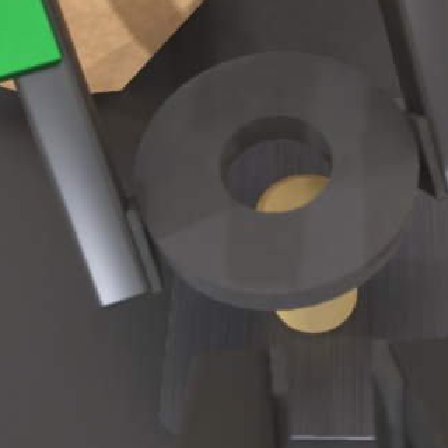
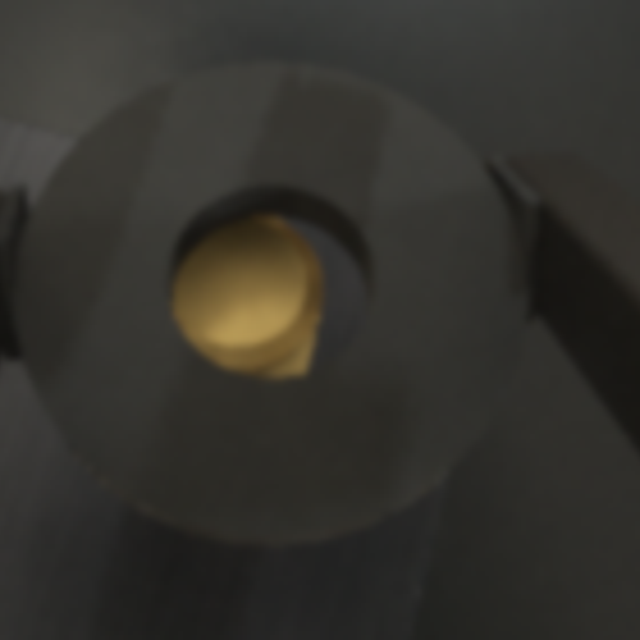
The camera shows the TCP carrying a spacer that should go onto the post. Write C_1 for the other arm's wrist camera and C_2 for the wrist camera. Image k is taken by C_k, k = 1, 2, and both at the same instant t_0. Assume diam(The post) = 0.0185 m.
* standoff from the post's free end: 4.4 mm

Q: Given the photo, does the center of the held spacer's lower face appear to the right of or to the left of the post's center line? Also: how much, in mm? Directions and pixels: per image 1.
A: left, 3.7 mm

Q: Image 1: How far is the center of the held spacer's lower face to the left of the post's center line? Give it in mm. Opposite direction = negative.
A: +3.7
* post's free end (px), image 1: [304, 212]
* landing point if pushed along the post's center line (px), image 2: [268, 318]
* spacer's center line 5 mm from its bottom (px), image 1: [276, 169]
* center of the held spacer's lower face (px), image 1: [278, 184]

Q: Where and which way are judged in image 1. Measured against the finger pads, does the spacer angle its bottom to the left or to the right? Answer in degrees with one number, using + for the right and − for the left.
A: -1
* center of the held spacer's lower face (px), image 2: [270, 304]
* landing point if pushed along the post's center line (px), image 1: [280, 196]

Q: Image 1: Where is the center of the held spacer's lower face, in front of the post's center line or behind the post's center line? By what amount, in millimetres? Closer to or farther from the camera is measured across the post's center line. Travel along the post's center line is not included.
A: behind, 4.0 mm

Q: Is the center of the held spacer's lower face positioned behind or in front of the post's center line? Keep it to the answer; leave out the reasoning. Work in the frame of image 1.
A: behind
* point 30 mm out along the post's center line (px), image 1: [292, 115]
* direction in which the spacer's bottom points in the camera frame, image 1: [0.05, 0.50, 0.86]

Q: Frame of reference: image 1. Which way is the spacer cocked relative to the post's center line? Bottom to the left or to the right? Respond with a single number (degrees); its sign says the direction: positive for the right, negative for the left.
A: -1
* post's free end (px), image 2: [237, 280]

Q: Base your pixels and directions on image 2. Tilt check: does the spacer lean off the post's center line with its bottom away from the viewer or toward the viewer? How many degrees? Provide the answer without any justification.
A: 0 degrees
